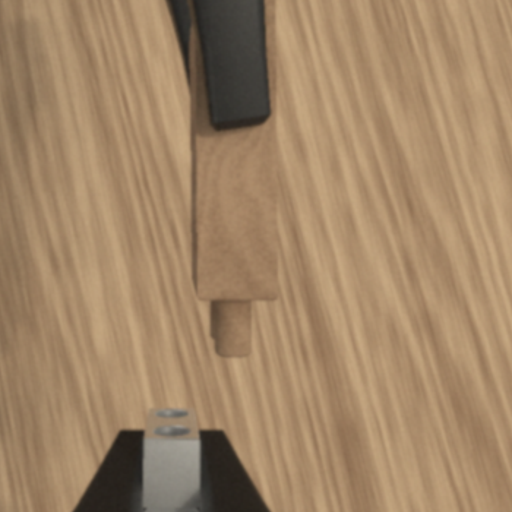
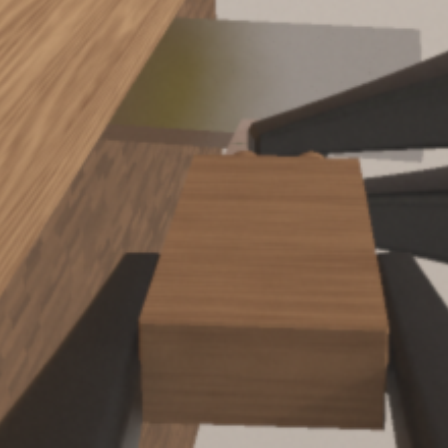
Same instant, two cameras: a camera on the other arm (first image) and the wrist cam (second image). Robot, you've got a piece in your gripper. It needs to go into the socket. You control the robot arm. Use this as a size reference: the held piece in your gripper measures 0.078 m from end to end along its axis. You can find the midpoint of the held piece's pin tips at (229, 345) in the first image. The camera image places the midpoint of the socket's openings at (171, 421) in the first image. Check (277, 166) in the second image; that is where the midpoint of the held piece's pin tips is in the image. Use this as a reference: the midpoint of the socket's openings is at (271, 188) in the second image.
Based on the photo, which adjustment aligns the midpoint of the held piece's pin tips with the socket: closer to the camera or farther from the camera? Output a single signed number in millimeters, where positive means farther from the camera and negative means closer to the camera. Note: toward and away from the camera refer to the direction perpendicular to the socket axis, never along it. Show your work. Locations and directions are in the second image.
The second image: tip at (277, 166), socket at (271, 188)
The first image: tip at (229, 345), socket at (171, 421)
Let g be the gap along the axis, d the offset away from the second image's camera, and s the offset to the right in the second image
s ≈ -0.2 mm
In the second image it looks -5.3 mm out along the axis: 0.42 g + 0.91 d = -5.3
In the first image it looks 17.2 mm out along the axis: 0.97 g + 0.07 d - 0.24 s = 17.2
Solving: g = 18.7 mm, d = -14.5 mm
=> 14.5
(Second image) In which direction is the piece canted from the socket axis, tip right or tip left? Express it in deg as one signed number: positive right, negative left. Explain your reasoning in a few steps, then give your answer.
Tip at (277, 166)
50 mm back along its center line: (269, 276)
If it were straight, that would be at (244, 272)
The difference has a component of 25.2 px right
At about 5.49 px/mm, that's 25.2 / 5.49 = 4.6 mm
Its back end leans asin(4.6 / 50) = 5° that way, so its tip points left
=> -5
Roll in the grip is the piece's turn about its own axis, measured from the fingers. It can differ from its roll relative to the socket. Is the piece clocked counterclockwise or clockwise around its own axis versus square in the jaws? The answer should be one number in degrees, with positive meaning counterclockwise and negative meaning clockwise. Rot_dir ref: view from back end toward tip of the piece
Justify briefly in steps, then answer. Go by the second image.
Across its tip, its midline runs from (228, 165) to (327, 167)
Square in the fingers, that would run from (228, 165) to (327, 167)
So it's rolled about 0°
=> 0
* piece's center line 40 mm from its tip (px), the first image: (228, 179)
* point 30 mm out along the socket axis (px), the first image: (171, 297)
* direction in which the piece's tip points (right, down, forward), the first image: [0.01, 1.00, 0.01]
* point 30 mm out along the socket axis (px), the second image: (255, 242)
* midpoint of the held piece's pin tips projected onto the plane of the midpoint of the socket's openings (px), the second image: (286, 139)
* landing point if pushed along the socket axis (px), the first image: (230, 425)
